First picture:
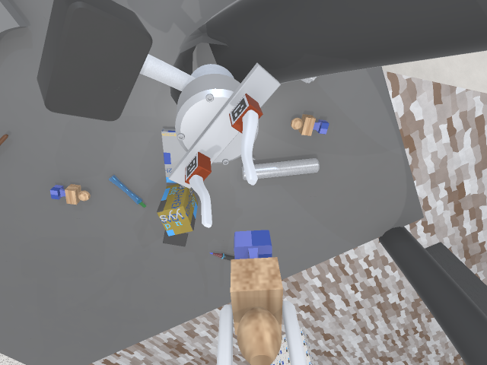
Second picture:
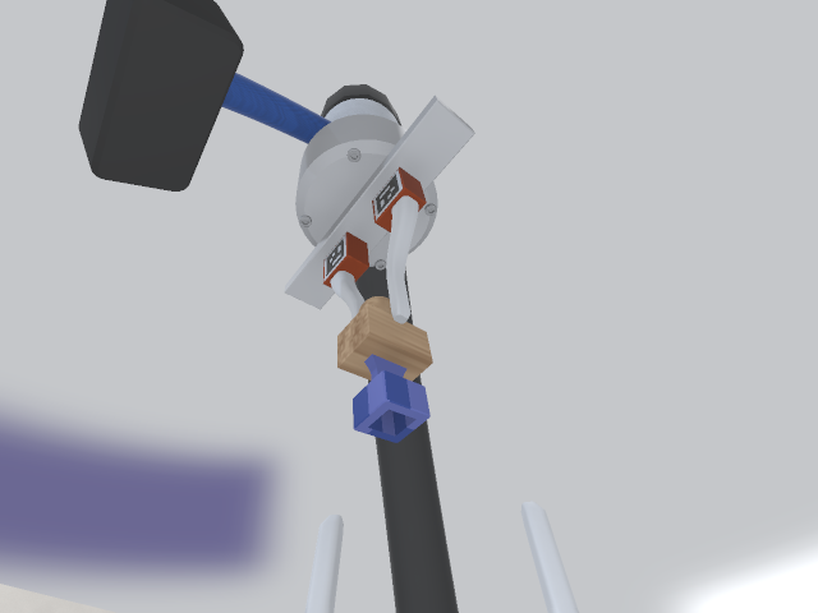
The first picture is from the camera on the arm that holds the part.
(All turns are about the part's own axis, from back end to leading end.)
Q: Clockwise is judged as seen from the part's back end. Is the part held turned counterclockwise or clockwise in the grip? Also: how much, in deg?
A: clockwise, 1 degree
